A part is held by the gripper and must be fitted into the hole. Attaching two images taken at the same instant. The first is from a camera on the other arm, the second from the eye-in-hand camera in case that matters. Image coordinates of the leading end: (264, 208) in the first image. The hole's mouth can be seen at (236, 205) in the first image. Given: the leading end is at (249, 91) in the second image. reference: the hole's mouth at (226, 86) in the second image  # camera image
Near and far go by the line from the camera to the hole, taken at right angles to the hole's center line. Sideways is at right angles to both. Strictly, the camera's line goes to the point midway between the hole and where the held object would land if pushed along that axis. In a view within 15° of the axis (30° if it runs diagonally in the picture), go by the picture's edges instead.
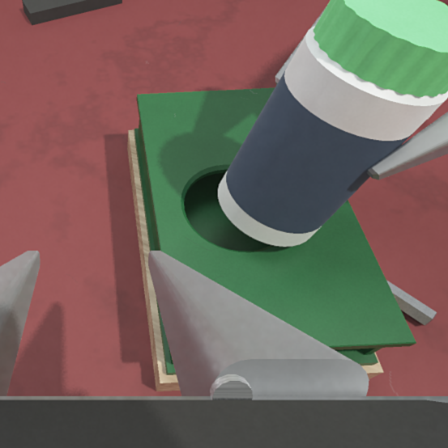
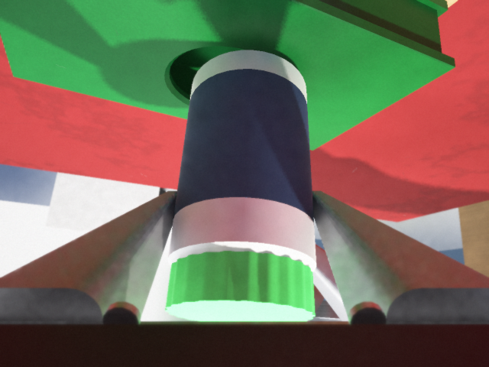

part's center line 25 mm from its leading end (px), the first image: (295, 166)
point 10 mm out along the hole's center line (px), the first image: (242, 191)
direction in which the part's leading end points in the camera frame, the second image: [0.04, -0.88, 0.47]
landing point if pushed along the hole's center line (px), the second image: (249, 79)
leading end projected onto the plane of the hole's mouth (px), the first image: (260, 215)

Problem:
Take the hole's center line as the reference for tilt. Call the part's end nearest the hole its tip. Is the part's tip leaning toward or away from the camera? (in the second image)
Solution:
It's leaning away from the camera.

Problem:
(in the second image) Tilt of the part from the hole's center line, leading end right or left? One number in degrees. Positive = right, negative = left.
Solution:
-1

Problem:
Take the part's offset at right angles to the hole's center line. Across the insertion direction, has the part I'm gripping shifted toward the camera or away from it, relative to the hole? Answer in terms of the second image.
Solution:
It has shifted toward the camera.
